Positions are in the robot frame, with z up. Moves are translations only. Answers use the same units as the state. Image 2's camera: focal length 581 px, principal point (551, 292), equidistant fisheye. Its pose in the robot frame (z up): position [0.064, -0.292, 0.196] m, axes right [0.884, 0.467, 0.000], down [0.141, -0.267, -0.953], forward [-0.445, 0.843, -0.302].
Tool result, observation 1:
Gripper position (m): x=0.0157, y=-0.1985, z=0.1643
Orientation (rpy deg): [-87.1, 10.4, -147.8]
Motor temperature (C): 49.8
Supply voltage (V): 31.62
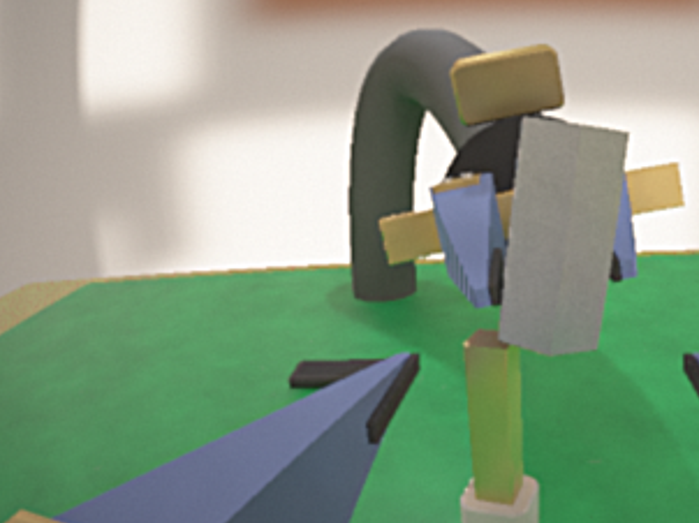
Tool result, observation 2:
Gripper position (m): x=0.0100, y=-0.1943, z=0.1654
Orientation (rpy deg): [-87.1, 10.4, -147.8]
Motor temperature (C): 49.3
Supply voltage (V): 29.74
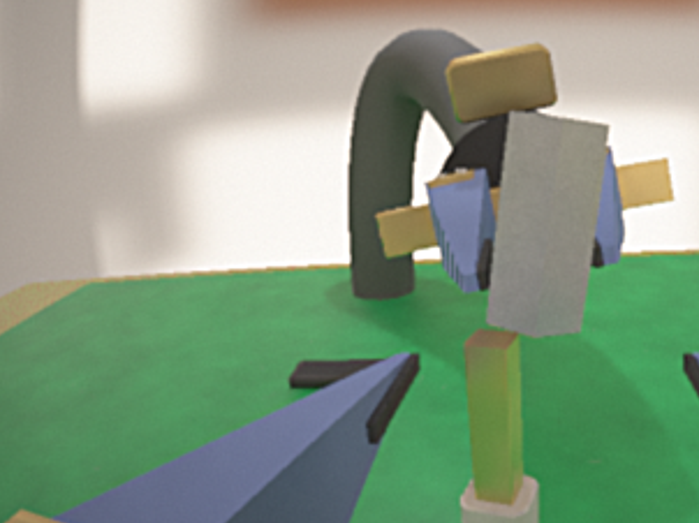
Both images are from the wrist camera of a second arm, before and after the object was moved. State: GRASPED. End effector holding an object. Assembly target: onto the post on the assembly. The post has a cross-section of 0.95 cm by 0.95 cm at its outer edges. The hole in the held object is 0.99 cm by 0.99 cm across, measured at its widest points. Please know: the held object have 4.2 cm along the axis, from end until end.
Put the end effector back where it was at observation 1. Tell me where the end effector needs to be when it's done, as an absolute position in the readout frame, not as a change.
x=0.0157, y=-0.1985, z=0.1643

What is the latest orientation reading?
[-87.1, 10.4, -147.8]
